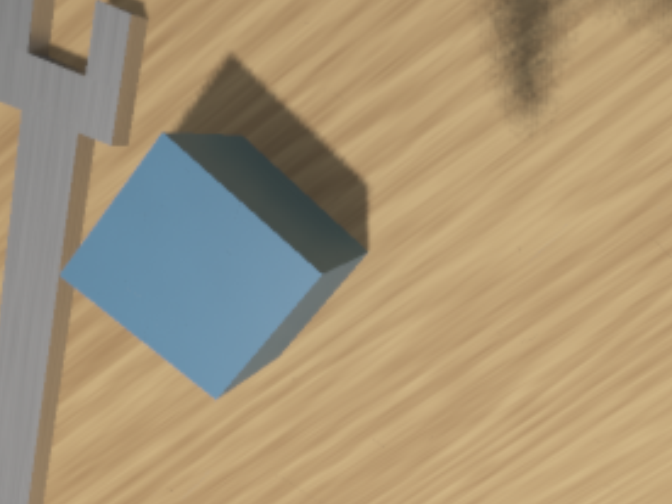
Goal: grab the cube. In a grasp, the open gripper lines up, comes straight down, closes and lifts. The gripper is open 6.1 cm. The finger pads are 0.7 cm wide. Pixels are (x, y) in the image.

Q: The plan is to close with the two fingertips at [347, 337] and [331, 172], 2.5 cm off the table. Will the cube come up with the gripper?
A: No.
